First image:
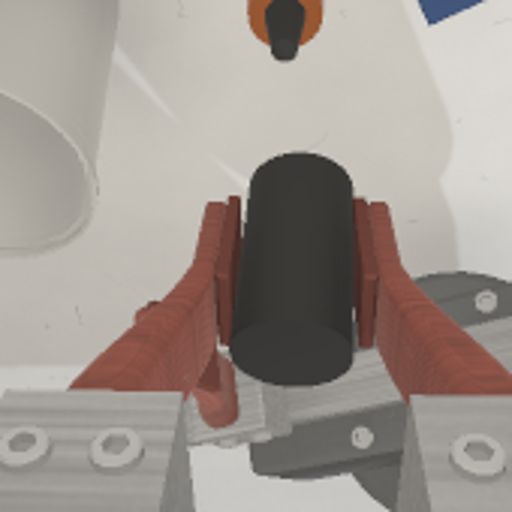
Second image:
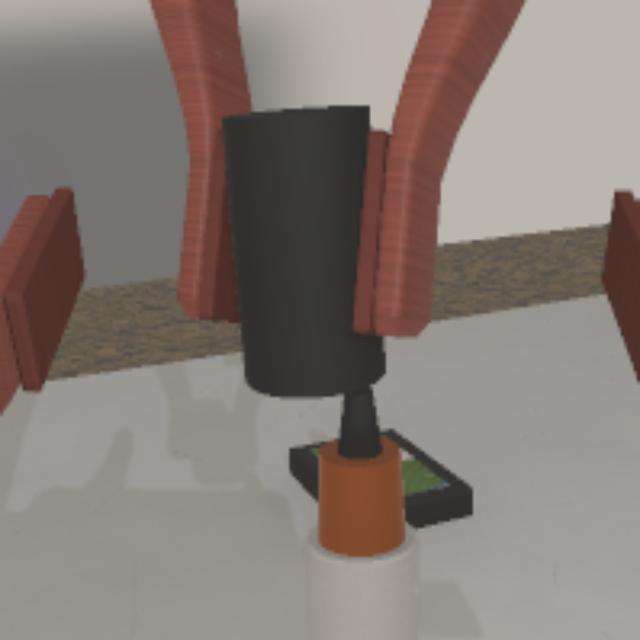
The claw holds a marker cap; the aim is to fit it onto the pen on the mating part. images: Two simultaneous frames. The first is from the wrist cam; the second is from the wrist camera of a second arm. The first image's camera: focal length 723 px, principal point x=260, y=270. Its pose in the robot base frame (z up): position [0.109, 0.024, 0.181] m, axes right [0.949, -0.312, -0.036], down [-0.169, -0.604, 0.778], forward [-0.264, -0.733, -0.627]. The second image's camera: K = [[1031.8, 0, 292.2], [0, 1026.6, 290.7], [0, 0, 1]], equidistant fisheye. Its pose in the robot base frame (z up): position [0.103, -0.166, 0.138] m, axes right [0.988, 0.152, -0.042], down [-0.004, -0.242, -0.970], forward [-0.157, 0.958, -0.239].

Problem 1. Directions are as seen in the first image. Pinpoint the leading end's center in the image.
x=301, y=190

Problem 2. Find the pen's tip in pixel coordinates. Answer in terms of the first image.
x=284, y=51

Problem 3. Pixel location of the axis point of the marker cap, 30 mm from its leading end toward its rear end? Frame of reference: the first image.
x=291, y=351

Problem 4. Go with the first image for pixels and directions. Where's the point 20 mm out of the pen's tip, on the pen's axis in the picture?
x=281, y=143

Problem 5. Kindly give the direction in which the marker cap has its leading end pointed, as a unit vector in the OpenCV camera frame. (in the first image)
[0.08, -0.78, 0.63]

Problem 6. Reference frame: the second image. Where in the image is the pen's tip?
x=358, y=390

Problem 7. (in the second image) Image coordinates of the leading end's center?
x=315, y=376

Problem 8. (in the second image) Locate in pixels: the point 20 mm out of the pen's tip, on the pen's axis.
x=354, y=246

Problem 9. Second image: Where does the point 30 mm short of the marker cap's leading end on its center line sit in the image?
x=295, y=118

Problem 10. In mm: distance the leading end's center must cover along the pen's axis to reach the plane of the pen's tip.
9 mm

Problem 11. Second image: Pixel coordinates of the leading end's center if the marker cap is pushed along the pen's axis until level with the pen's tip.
x=318, y=444

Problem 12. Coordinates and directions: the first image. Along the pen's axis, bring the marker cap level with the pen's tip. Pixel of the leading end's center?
x=301, y=153

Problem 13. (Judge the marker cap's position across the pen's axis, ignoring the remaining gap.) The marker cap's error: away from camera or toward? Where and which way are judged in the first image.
Away from the camera.

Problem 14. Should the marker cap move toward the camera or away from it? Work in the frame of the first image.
toward

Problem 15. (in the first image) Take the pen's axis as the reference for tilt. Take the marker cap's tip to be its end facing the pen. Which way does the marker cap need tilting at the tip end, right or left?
Left

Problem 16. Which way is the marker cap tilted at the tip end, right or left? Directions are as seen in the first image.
Right

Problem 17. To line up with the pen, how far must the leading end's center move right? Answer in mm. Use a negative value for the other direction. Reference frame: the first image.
-3

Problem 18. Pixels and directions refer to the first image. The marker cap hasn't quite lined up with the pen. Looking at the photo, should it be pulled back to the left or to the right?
It should be pulled back to the left.

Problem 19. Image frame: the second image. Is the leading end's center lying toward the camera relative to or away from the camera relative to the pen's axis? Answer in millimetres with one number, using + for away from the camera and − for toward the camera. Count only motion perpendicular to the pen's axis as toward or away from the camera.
-19

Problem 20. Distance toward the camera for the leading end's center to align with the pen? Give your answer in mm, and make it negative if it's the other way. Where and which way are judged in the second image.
-19
